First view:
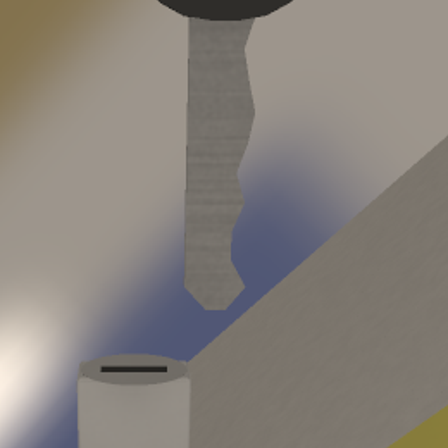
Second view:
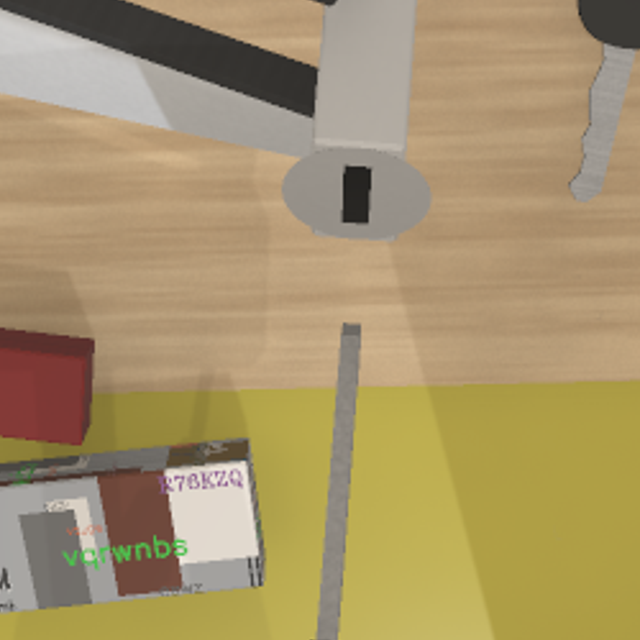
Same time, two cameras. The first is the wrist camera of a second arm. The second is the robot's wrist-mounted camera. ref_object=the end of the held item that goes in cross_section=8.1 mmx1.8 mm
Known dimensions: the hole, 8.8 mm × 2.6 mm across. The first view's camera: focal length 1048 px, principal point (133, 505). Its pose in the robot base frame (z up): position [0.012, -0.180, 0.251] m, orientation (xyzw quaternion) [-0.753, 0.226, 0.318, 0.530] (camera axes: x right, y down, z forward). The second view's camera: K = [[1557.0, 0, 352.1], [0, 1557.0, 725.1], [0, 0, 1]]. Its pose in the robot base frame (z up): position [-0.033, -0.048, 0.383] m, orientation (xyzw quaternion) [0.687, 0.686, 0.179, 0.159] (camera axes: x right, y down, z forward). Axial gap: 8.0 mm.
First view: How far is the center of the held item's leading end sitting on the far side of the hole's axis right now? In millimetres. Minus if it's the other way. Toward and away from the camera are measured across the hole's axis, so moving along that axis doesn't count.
+1
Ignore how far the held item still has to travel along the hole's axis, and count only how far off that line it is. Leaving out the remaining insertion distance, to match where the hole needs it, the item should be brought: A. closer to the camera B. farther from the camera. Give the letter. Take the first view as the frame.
A
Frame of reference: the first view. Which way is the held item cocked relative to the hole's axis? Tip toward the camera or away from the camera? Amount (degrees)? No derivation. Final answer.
0°
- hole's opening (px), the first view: (133, 369)
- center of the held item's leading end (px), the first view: (214, 308)
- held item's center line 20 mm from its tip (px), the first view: (220, 146)
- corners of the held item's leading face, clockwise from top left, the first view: (205, 307), (223, 306), (224, 310), (206, 310)
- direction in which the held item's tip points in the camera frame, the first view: [0.00, 0.91, 0.41]
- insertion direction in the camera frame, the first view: [0.00, 0.91, 0.41]
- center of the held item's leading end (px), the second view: (352, 330)
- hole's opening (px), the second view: (356, 195)
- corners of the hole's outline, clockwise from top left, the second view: (343, 164), (372, 167), (368, 224), (341, 222)
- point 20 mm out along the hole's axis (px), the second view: (341, 385)
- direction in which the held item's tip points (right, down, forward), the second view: [0.07, -0.96, 0.28]
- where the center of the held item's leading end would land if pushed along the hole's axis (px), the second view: (357, 259)
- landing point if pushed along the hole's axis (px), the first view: (212, 368)
